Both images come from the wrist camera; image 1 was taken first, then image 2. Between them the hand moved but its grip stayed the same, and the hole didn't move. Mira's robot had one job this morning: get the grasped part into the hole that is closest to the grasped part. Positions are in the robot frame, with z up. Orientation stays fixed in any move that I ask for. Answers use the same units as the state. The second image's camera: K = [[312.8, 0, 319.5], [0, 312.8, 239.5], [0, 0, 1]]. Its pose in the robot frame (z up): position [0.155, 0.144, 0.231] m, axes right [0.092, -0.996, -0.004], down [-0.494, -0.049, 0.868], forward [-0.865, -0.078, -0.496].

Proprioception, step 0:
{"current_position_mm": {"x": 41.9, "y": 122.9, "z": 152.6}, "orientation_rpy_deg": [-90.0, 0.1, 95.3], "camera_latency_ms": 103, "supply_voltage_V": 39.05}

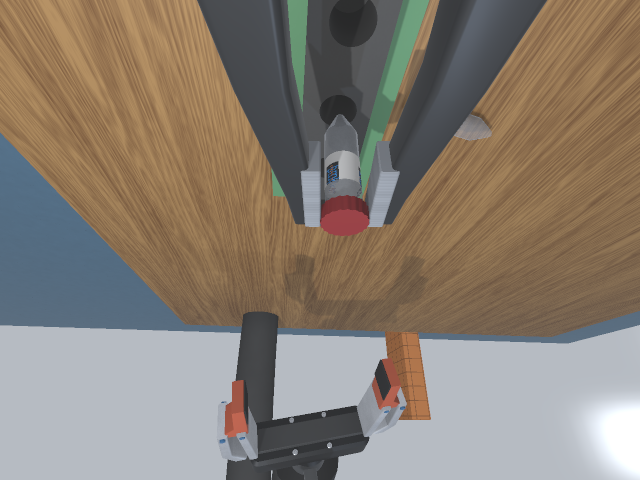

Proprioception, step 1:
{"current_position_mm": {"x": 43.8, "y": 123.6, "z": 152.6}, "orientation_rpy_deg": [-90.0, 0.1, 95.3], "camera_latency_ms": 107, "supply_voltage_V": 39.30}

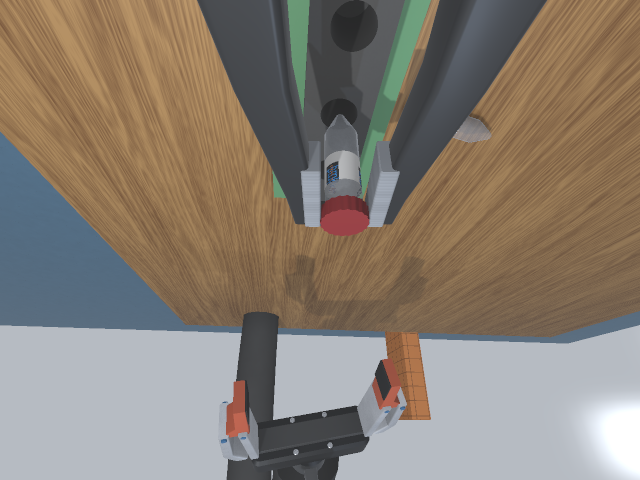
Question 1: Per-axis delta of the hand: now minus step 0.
{"x": 1.9, "y": 0.7, "z": 0.0}
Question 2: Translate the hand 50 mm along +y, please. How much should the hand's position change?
{"x": 0.0, "y": 50.0, "z": 0.0}
